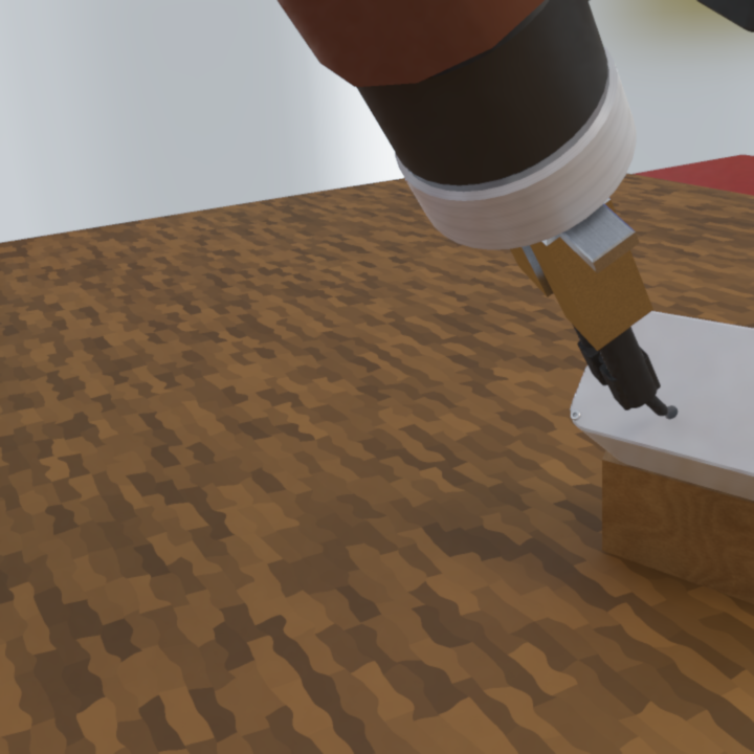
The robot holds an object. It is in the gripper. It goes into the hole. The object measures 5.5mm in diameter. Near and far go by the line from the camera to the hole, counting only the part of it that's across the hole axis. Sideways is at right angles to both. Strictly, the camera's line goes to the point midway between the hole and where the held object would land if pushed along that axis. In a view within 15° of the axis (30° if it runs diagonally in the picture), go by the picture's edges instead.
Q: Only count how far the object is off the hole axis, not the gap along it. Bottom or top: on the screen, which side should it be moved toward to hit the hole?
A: top
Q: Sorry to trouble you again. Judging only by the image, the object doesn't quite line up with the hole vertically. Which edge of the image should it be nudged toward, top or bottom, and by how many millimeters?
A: Top, 2 mm
